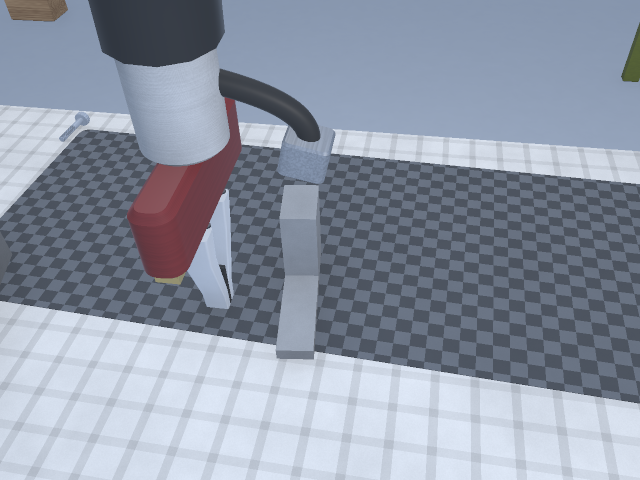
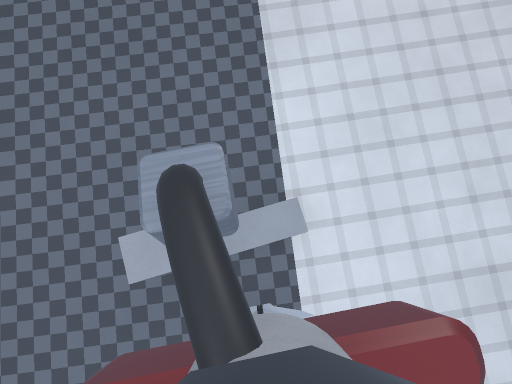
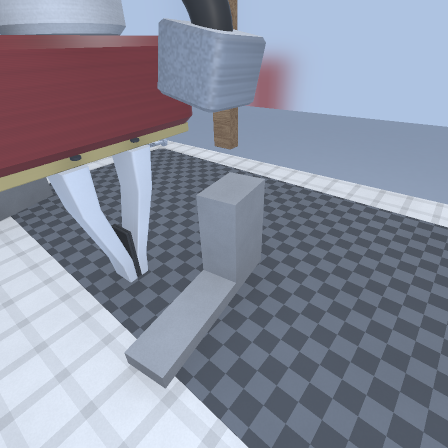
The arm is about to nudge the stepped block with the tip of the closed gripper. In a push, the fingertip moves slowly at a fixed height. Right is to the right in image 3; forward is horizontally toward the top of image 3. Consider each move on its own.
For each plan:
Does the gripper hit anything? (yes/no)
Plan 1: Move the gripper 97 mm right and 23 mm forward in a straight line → yes
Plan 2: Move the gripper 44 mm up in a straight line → no
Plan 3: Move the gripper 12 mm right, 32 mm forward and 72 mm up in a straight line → no
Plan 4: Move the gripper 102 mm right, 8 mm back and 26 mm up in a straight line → yes
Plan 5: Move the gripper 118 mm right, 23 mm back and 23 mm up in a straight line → yes
